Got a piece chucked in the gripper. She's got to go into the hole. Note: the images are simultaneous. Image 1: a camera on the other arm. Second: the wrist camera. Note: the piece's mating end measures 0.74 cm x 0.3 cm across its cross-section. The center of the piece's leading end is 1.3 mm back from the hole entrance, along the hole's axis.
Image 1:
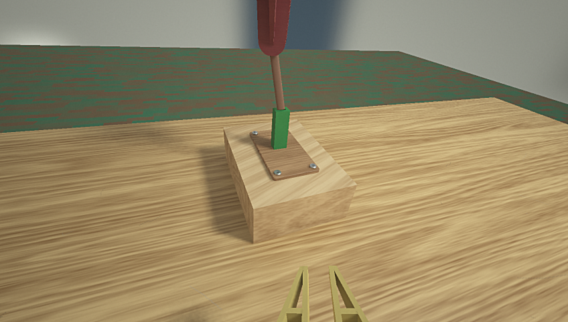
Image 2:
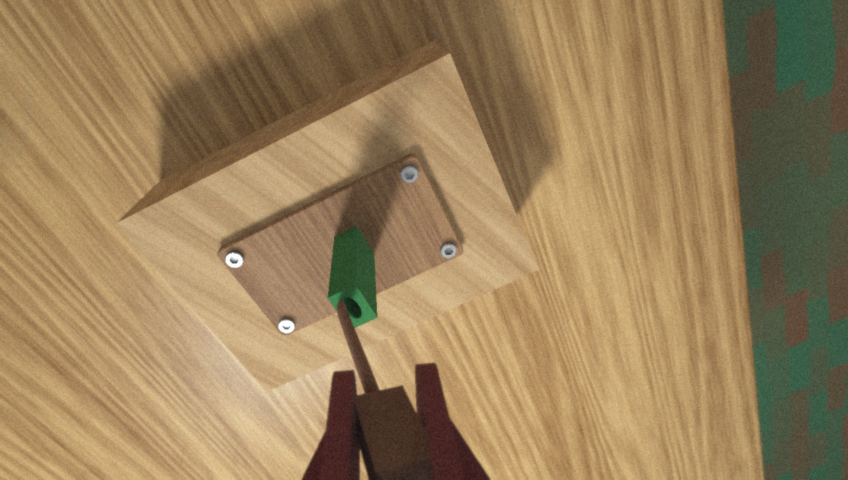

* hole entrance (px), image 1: x=281, y=109
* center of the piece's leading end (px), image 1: x=280, y=109
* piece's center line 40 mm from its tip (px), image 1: x=275, y=63
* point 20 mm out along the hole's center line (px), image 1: x=282, y=88
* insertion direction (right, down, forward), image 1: [-0.08, 0.81, 0.59]
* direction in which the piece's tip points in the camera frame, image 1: [0.12, 0.91, 0.40]
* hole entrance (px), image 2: x=352, y=308
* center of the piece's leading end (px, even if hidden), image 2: x=341, y=310
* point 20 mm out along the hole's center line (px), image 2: x=351, y=349
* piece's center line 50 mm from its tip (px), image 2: x=374, y=398
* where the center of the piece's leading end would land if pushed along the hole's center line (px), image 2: x=341, y=308
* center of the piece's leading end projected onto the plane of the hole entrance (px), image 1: x=280, y=110

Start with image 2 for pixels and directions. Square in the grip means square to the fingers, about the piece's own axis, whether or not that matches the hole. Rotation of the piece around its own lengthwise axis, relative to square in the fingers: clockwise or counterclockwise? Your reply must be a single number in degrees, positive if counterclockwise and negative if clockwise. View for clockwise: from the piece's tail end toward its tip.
+1

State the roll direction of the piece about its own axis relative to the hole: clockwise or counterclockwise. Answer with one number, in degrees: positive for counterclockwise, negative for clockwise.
-24

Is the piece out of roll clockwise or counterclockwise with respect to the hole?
clockwise

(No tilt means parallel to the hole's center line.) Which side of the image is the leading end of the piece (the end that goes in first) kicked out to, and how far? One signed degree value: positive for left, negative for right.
10°

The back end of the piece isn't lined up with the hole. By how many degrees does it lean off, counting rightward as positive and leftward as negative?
+10°

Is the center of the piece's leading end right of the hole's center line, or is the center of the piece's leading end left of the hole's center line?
left

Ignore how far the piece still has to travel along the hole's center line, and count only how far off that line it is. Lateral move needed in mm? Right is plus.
3.5 mm

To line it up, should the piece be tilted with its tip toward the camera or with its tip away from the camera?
Tilt it 13° with its tip toward the camera.

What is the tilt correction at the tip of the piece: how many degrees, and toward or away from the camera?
13° toward the camera

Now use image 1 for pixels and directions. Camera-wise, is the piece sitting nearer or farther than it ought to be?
nearer

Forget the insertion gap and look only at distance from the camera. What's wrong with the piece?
Too close to the camera.
